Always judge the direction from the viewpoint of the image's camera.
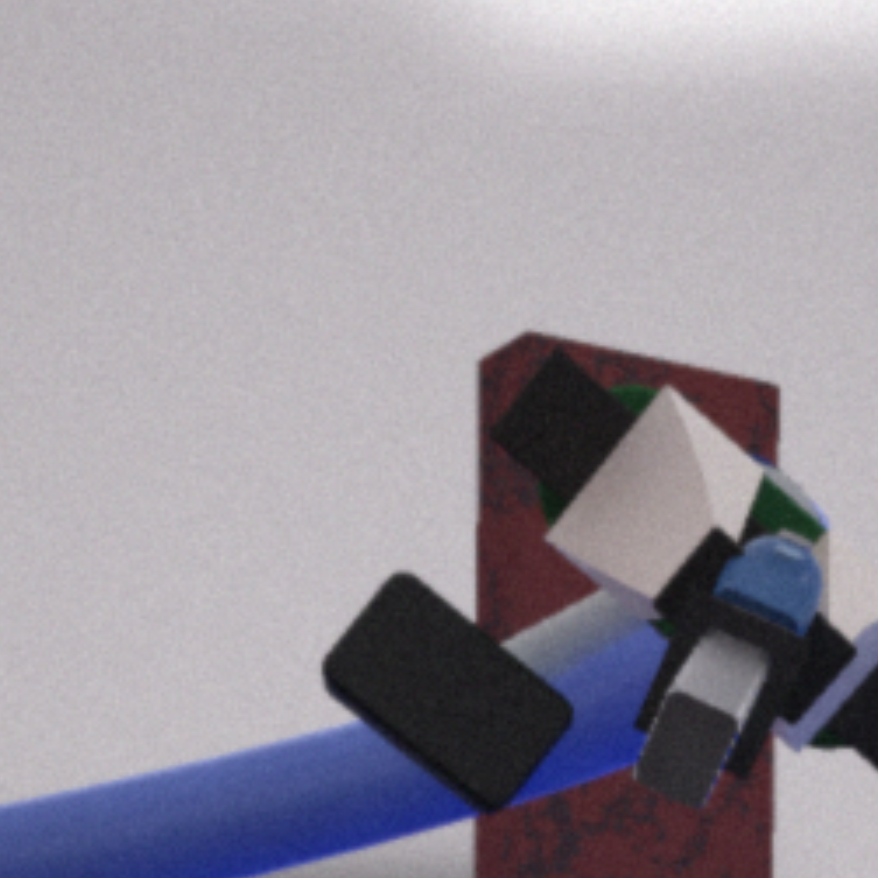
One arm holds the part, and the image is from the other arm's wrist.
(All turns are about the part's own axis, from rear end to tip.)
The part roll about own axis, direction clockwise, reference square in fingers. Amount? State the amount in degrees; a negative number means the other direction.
-16.5

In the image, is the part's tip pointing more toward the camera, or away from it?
toward

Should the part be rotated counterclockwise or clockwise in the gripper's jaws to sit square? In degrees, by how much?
16.5° clockwise
